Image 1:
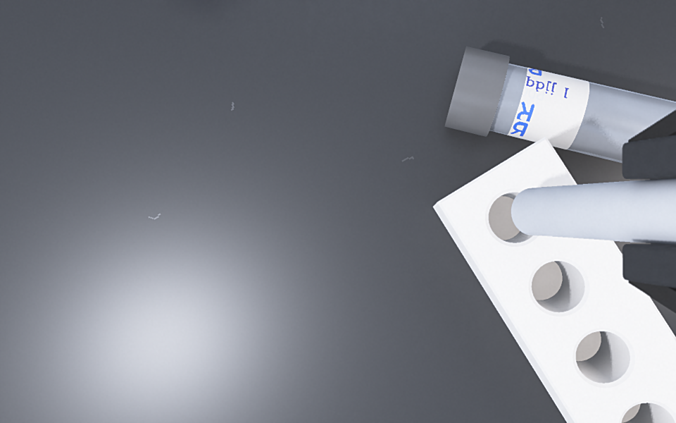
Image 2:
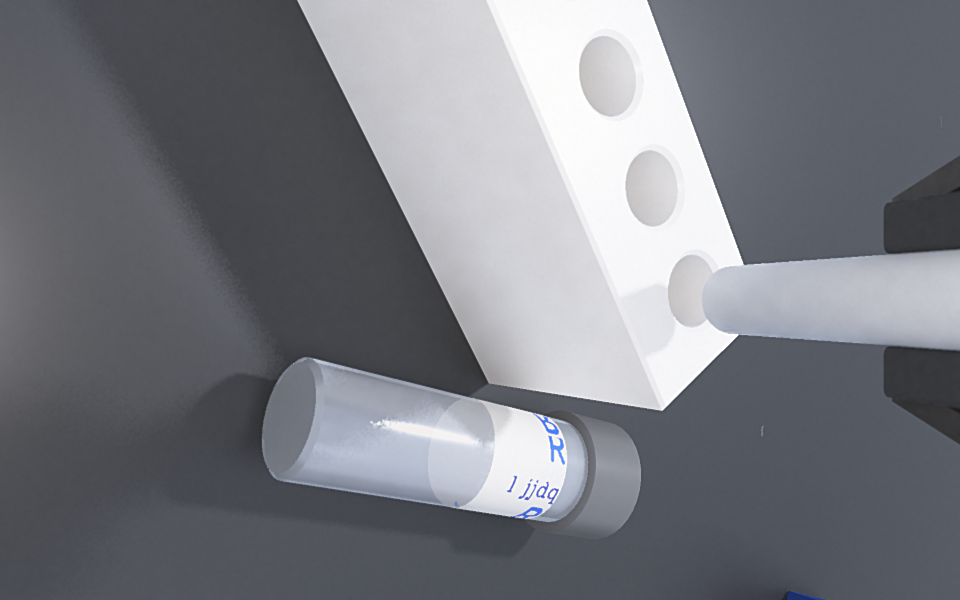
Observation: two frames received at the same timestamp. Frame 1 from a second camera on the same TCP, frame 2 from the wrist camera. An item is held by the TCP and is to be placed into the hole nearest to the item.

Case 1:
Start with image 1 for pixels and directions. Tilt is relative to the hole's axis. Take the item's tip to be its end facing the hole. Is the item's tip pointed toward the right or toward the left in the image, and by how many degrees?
Toward the left, 22°
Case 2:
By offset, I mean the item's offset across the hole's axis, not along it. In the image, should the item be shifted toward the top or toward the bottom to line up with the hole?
Toward the bottom
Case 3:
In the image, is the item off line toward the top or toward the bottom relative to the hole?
Toward the top
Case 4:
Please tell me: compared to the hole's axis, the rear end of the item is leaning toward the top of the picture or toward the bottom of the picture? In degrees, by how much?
1° down
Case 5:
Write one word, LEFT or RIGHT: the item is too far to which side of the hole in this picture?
RIGHT
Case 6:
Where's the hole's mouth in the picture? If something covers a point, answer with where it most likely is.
(514, 217)
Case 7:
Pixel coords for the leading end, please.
(530, 211)
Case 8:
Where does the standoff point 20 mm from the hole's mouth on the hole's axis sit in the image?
(529, 216)
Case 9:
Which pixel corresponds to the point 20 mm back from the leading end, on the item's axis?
(583, 211)
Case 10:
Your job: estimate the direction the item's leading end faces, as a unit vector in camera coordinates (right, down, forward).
[-0.25, 0.00, 0.97]
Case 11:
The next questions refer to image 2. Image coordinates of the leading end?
(729, 299)
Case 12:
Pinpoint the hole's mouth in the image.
(696, 291)
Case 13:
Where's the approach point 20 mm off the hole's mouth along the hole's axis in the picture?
(797, 292)
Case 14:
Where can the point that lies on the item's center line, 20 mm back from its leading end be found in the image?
(802, 299)
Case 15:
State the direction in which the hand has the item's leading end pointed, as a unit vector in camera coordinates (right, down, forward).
[-0.25, 0.00, 0.97]
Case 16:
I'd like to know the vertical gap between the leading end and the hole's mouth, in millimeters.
9
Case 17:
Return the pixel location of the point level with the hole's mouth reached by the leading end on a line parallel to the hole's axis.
(687, 299)
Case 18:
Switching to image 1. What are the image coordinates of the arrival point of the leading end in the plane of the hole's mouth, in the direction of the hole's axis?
(524, 212)
